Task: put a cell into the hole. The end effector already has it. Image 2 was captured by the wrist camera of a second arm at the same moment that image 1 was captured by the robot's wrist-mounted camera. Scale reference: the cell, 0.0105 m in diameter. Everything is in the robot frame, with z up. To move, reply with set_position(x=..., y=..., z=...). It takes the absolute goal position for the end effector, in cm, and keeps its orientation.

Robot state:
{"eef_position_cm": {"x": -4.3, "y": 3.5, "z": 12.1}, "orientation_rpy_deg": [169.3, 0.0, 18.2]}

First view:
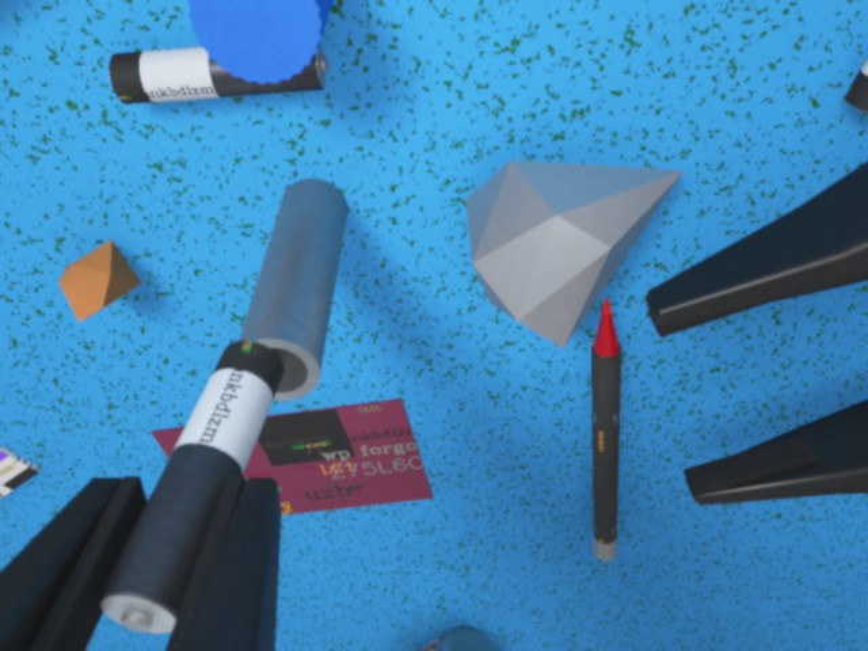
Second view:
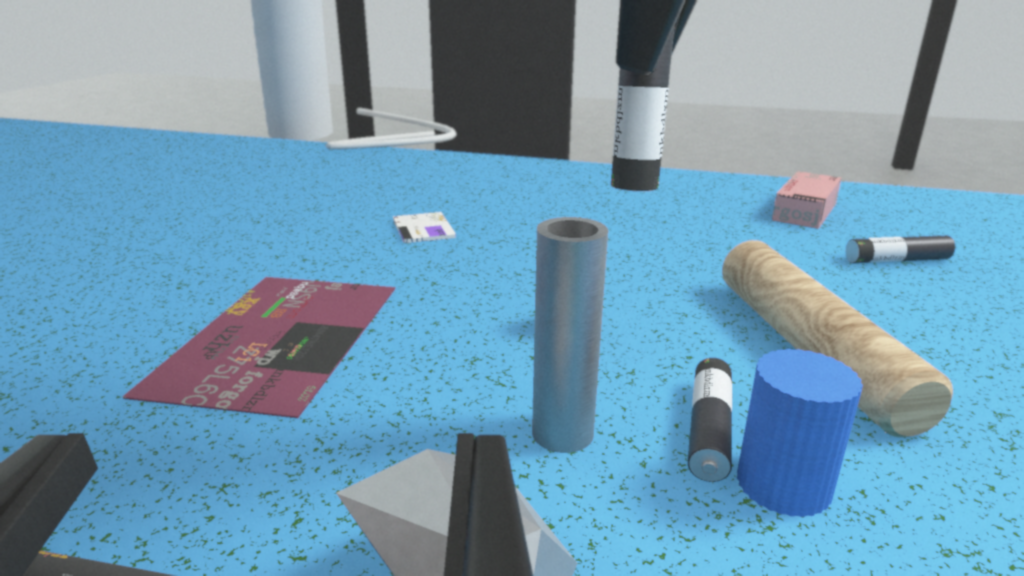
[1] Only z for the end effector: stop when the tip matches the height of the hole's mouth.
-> set_position(x=-4.3, y=3.5, z=10.9)

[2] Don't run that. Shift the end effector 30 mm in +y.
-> set_position(x=-4.3, y=6.5, z=12.1)
